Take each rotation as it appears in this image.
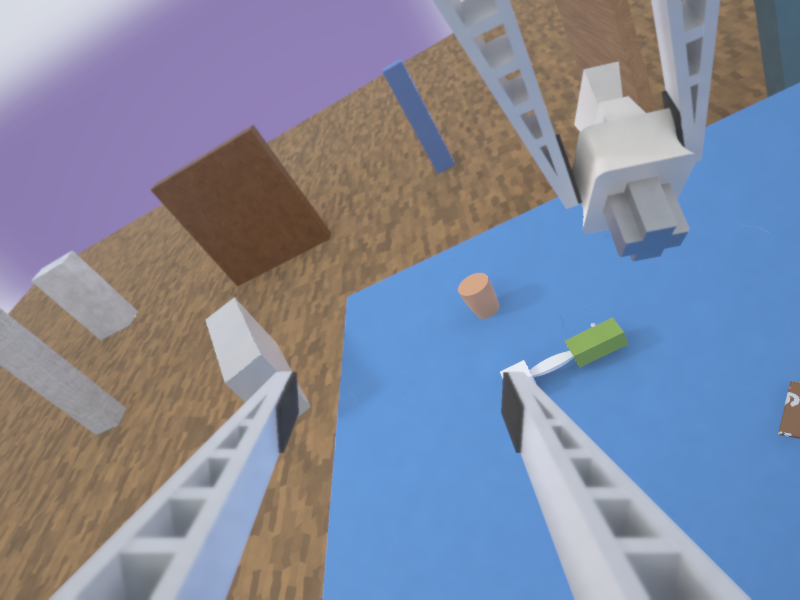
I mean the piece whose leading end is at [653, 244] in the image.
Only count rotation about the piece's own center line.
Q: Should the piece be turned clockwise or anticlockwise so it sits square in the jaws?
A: Anticlockwise
